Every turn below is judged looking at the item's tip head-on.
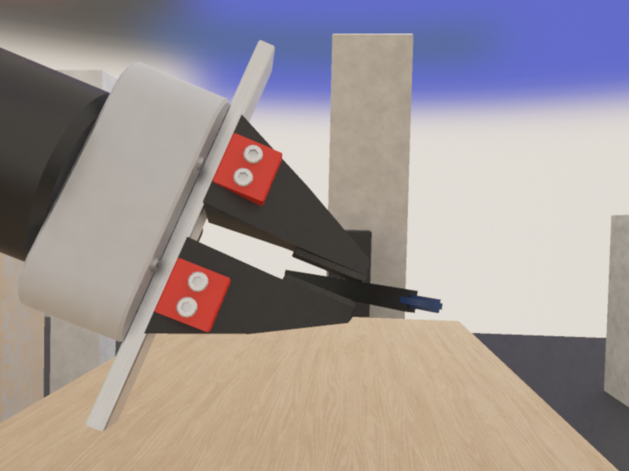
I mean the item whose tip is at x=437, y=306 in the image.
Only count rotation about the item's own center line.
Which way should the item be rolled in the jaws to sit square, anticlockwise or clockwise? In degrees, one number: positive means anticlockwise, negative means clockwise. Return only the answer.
-15
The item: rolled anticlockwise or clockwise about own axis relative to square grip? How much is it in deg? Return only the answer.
Anticlockwise, 15°
